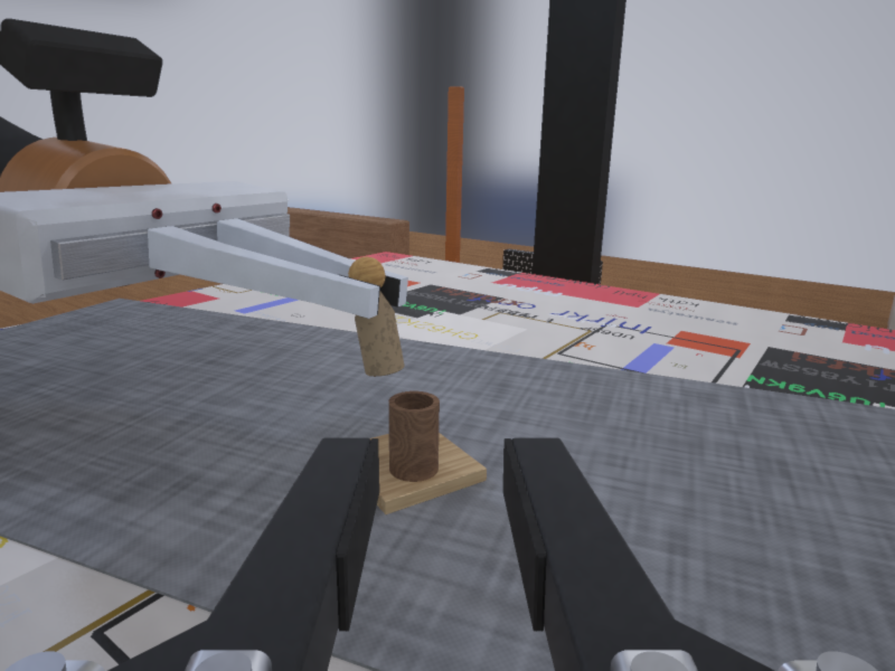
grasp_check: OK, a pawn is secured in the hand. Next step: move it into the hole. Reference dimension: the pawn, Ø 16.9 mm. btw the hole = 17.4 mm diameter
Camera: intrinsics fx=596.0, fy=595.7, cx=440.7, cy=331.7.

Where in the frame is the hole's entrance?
[414, 401]

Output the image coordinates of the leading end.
[385, 370]

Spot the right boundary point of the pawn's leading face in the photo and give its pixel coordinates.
[403, 367]

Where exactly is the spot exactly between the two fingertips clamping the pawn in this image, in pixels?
[389, 297]

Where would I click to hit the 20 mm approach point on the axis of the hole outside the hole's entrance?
[414, 358]

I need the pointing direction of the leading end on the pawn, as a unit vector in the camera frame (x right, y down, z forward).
[0.16, 0.96, 0.22]

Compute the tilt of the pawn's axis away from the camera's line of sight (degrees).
75

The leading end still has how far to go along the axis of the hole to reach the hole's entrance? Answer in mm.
17 mm

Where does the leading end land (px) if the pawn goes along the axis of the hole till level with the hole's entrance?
[385, 406]

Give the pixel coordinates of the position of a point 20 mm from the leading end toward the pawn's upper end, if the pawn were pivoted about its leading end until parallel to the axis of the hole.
[384, 325]

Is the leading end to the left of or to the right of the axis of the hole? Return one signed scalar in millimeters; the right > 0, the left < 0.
-12

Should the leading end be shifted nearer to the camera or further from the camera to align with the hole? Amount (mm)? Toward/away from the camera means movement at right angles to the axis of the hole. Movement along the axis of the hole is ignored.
6 mm further

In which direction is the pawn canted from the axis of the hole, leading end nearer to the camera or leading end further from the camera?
nearer

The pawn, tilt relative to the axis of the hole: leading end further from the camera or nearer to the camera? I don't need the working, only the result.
nearer

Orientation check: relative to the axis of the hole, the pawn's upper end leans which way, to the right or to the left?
left

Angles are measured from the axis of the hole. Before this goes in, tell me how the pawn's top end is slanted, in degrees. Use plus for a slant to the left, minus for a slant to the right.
+10°

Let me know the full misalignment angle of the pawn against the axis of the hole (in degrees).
11
